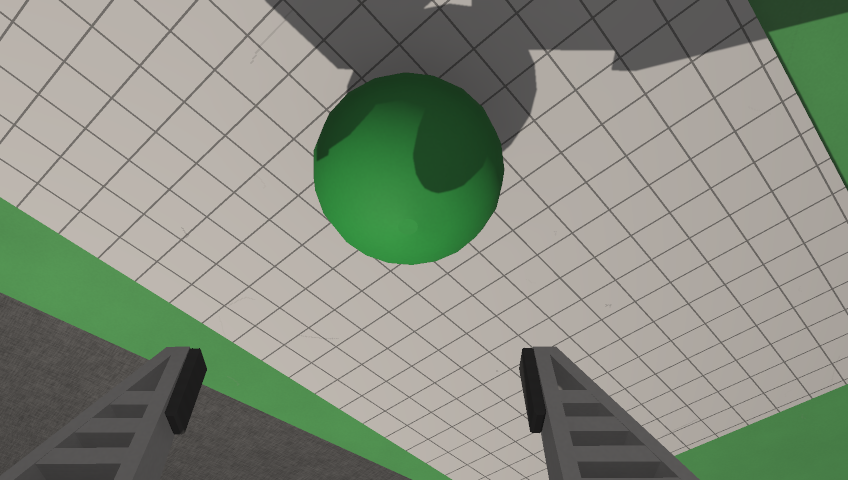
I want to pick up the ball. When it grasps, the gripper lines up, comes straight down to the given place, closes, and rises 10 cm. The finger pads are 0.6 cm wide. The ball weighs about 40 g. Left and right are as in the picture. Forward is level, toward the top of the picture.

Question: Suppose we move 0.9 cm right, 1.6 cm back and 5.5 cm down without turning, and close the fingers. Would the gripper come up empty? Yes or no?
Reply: Yes
